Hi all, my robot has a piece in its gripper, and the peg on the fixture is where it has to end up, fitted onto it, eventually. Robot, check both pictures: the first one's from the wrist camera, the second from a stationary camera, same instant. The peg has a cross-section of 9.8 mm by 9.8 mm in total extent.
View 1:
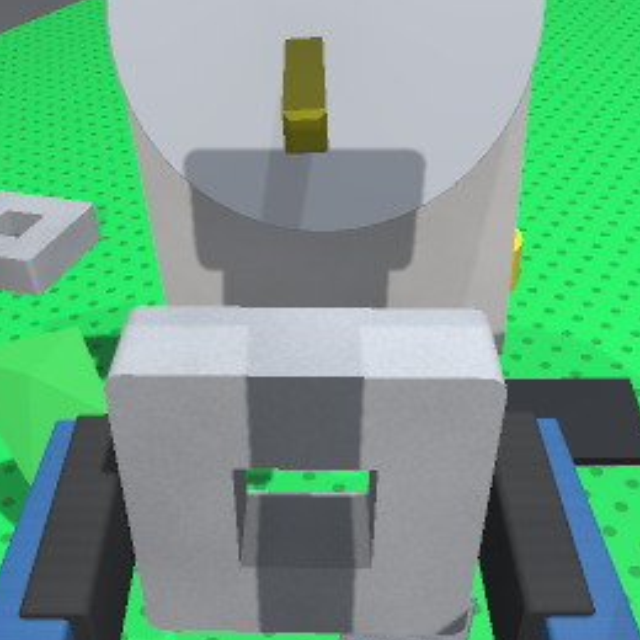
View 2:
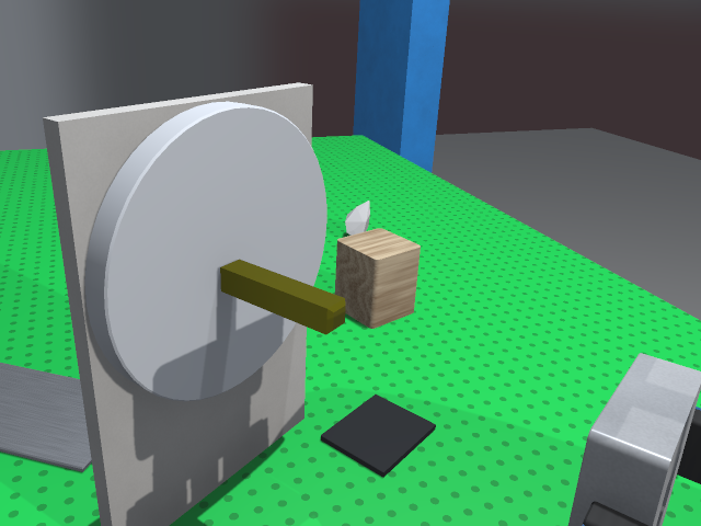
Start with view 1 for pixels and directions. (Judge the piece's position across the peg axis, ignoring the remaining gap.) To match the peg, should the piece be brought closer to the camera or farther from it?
Closer
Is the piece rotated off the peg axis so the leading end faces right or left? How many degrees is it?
Right, 1 deg
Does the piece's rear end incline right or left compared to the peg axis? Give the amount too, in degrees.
Left, 1 deg
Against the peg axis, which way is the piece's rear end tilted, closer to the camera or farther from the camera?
Closer
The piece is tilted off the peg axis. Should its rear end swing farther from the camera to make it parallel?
Yes
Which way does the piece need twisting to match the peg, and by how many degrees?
Counterclockwise, 3°
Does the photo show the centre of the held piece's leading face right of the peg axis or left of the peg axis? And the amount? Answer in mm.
Right, 0.1 mm
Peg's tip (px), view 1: (305, 134)
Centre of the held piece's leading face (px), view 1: (307, 446)
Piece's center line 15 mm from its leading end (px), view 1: (305, 513)
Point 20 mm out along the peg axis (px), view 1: (305, 174)
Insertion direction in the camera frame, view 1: [0.00, -0.66, 0.75]
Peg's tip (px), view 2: (339, 317)
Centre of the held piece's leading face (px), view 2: (598, 468)
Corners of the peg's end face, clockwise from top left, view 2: (333, 312), (345, 305), (344, 322), (333, 330)
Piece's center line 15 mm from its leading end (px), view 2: (659, 494)
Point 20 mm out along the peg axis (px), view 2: (390, 338)
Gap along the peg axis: 87.0 mm
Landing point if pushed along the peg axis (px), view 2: (336, 355)
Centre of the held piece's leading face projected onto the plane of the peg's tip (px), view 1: (306, 194)
